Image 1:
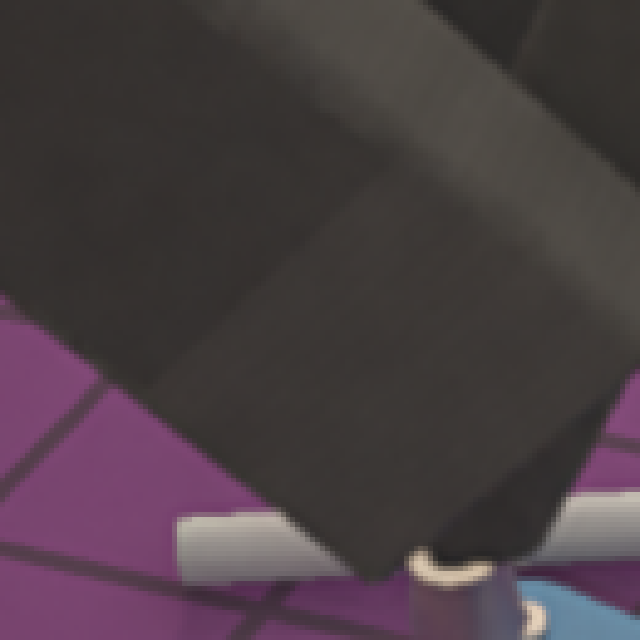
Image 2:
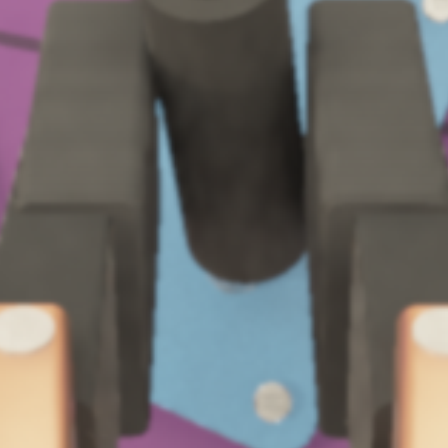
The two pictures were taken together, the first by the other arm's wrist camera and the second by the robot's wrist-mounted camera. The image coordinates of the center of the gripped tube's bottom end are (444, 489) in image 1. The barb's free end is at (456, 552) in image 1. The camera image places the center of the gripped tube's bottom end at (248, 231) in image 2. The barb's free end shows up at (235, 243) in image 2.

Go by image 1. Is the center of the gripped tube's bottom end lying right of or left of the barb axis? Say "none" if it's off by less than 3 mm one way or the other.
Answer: none
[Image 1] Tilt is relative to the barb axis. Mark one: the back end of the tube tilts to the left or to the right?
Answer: right
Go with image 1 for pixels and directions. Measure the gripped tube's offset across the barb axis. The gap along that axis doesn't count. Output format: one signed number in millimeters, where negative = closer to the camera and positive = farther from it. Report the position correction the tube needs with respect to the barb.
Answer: 1.4
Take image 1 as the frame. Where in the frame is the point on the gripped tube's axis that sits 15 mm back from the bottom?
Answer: (543, 289)
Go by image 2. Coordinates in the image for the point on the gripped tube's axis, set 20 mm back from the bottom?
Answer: (230, 105)
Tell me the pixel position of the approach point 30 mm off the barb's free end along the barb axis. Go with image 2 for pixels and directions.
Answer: (236, 207)
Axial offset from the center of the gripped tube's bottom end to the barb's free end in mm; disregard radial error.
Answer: 5.6 mm
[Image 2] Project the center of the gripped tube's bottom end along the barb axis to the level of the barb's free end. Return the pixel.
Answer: (248, 237)
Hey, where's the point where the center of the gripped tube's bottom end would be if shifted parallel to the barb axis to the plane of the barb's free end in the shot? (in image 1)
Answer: (459, 567)
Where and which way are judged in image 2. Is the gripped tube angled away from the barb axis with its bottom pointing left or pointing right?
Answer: Right
